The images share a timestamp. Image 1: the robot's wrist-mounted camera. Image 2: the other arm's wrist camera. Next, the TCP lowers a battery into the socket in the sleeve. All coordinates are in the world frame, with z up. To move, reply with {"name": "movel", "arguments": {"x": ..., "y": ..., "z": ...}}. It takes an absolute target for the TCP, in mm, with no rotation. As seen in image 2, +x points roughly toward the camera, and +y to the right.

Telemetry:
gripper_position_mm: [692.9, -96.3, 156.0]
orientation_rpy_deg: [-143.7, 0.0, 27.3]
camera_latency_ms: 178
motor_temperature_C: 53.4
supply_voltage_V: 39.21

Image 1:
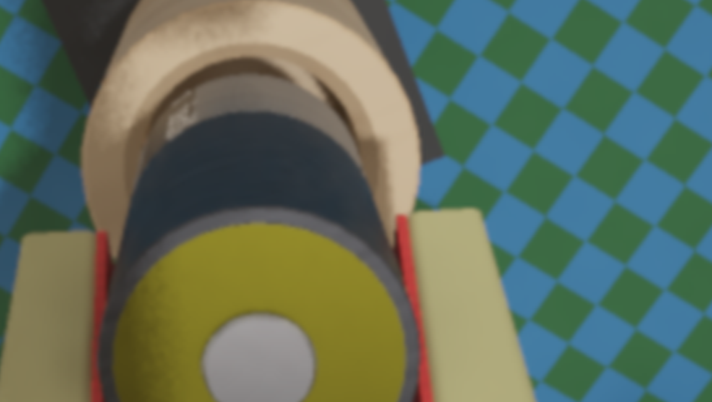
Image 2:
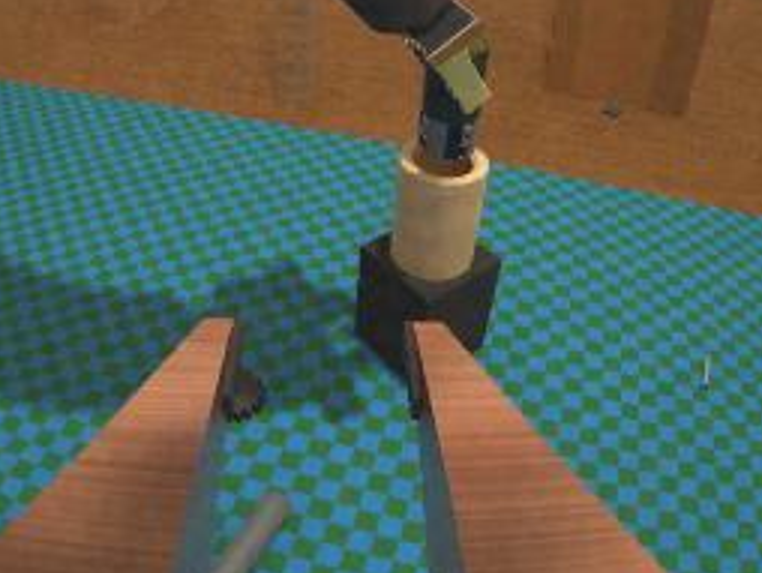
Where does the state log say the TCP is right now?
[692.9, -96.3, 156.0]
